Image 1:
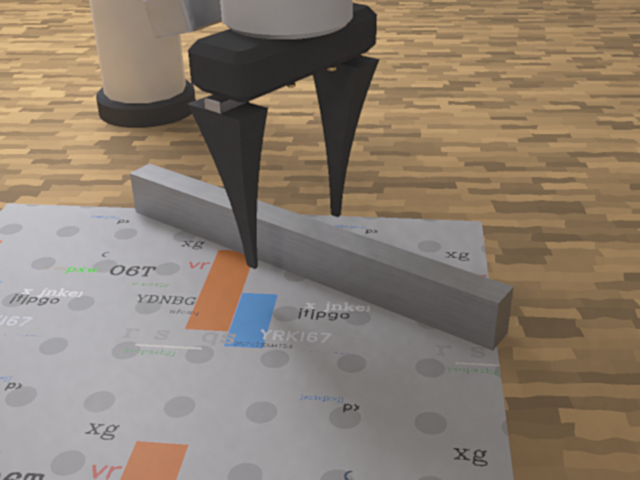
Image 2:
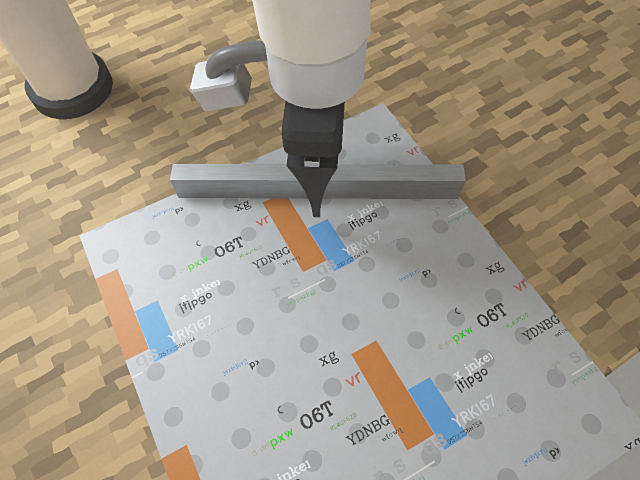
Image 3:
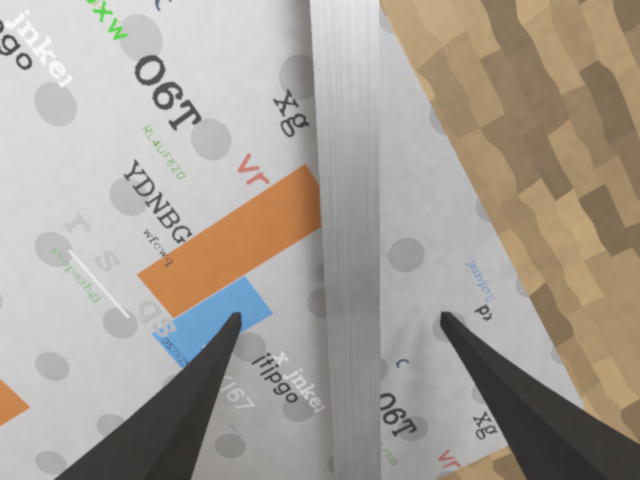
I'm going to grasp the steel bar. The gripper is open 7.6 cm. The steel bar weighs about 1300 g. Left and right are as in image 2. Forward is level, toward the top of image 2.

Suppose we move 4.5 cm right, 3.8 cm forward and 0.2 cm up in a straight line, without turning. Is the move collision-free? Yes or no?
No
